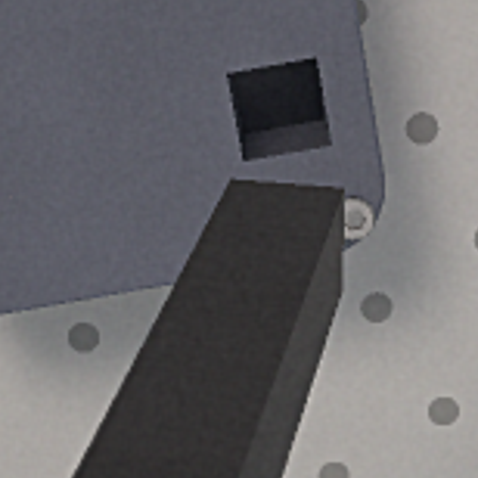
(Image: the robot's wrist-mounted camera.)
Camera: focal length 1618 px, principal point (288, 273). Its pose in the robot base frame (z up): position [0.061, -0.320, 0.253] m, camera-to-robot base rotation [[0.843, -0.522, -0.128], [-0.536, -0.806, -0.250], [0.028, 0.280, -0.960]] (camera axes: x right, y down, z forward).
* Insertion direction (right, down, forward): [-0.03, -0.28, 0.96]
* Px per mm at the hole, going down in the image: 6.9
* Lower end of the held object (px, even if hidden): (288, 232)
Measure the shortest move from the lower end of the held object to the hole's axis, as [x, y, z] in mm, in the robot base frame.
[0.9, 0.5, 0.0]
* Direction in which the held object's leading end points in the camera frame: [0.18, -0.44, 0.88]
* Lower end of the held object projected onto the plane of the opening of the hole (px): (276, 116)
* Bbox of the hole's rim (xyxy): [226, 57, 332, 161]
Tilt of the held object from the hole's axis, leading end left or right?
Right
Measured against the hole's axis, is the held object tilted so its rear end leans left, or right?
Left
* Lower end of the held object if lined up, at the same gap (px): (293, 224)
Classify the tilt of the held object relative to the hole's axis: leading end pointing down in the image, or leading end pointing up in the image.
Up
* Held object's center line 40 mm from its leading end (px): (203, 434)
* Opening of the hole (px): (279, 109)
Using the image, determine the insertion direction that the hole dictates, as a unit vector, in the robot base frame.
[0.00, 0.00, -1.00]
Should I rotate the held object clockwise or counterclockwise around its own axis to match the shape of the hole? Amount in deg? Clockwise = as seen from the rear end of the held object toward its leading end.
Counterclockwise, 11.3°
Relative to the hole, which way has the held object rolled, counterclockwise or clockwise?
Clockwise
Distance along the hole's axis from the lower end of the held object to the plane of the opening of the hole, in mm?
Unclear when looking along the axis: probably 44 to 68 mm. A look from the side would settle it.
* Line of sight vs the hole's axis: 10.6°
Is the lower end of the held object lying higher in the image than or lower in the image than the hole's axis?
Lower
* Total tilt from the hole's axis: 15.6°
